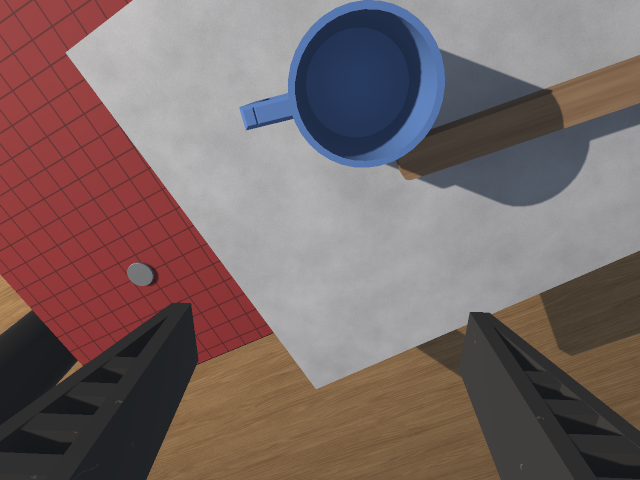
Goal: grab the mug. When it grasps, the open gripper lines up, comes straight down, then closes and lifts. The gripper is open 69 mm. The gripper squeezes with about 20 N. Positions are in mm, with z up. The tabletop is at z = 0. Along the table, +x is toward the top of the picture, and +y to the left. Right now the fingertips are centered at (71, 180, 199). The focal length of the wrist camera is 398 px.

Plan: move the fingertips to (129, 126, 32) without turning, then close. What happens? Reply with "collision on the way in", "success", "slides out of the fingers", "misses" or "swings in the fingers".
success

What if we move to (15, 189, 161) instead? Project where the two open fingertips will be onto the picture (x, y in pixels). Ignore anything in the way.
(220, 391) and (393, 398)

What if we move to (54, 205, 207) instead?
(96, 402) and (364, 413)

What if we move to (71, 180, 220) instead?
(161, 395) and (495, 407)

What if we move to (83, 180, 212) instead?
(167, 325) and (491, 336)

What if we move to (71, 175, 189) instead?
(222, 311) and (469, 319)

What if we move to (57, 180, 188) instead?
(212, 349) and (446, 357)

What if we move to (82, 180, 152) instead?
(234, 226) and (428, 231)
